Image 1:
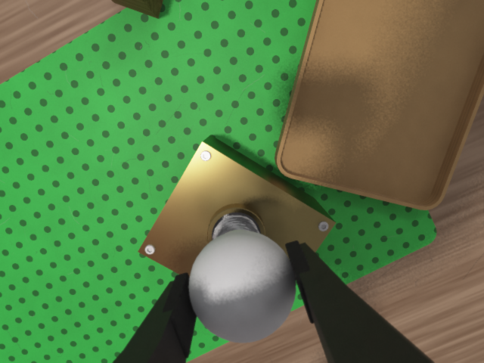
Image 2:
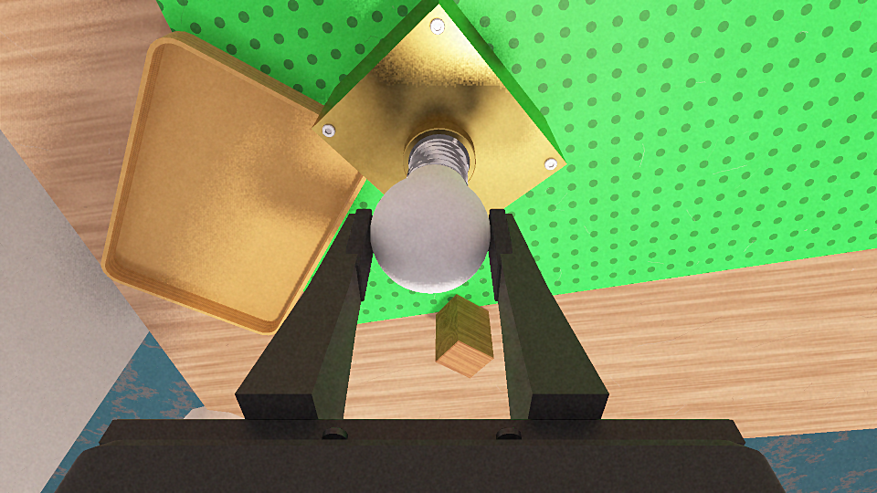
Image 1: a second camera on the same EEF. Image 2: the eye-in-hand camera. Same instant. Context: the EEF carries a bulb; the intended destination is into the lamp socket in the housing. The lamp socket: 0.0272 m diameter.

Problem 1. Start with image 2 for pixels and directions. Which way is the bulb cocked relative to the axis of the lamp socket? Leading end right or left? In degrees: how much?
Right, 3 degrees
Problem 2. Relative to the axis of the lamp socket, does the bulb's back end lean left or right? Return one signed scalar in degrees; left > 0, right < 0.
3
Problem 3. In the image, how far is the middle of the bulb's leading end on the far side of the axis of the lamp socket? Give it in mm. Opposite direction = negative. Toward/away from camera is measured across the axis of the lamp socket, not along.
0.1
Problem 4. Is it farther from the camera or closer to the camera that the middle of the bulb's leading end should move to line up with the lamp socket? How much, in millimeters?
Closer, 0.1 mm
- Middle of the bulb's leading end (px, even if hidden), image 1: (236, 236)
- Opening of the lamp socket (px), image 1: (236, 235)
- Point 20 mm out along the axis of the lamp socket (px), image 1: (236, 250)
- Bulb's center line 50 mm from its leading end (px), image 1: (241, 280)
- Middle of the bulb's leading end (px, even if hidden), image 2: (439, 164)
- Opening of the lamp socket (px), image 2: (439, 163)
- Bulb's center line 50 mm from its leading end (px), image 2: (431, 228)
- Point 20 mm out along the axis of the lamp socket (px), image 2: (439, 185)
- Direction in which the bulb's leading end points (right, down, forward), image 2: [0.05, -0.59, 0.81]
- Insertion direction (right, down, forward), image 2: [0.00, -0.59, 0.81]
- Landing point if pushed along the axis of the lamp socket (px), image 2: (439, 163)
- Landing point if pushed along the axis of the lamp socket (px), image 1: (236, 235)
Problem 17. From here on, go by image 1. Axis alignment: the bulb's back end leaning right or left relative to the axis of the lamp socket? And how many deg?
Right, 3 degrees
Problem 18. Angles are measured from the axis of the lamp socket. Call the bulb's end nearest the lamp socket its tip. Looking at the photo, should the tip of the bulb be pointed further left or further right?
It should be pointed further right.
